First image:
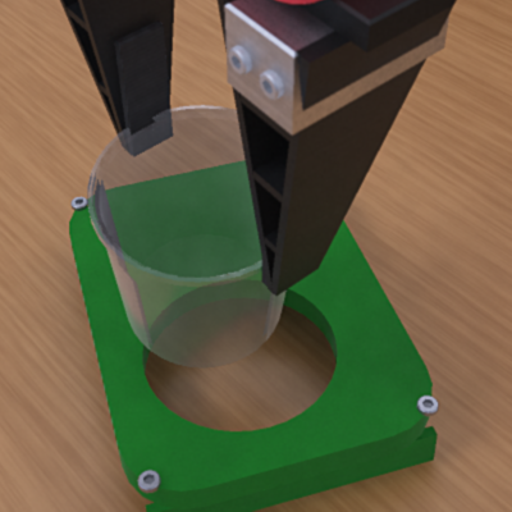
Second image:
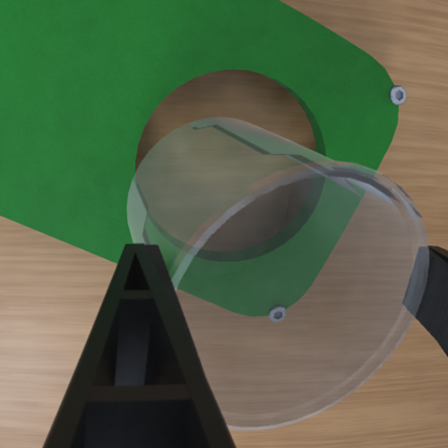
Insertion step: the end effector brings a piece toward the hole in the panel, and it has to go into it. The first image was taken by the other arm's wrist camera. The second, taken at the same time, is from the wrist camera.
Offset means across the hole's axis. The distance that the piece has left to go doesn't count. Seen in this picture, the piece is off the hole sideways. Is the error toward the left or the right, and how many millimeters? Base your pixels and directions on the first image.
Toward the left, 9 mm
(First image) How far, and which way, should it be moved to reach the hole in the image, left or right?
9 mm right
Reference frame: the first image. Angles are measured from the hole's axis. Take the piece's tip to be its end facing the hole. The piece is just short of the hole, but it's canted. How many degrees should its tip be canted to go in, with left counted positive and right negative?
-2°
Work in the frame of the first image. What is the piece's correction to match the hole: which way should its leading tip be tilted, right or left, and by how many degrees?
Right, 2 degrees
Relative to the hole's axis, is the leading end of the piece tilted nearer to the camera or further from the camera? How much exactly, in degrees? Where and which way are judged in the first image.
Further, 11 deg
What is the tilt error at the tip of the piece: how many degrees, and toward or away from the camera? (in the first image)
11° away from the camera
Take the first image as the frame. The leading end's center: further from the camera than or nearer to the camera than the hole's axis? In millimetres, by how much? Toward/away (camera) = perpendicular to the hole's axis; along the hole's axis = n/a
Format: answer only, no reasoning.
Further, 5 mm
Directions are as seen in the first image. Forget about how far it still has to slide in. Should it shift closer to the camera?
Yes
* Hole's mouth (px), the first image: (239, 349)
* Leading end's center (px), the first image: (204, 297)
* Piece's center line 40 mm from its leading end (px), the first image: (200, 209)
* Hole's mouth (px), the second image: (234, 169)
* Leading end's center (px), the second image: (213, 203)
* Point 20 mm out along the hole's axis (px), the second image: (252, 189)
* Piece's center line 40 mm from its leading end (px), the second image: (285, 290)
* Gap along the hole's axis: 17 mm
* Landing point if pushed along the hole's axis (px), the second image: (201, 184)
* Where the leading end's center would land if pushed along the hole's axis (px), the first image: (207, 339)
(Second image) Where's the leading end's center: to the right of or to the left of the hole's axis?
Left
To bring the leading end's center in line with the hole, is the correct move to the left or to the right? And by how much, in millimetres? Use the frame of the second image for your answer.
Right, 9 mm
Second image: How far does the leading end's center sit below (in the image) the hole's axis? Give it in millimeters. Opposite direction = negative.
5
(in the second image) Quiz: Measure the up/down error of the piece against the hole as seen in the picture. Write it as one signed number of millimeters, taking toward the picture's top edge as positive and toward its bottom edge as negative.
-5 mm
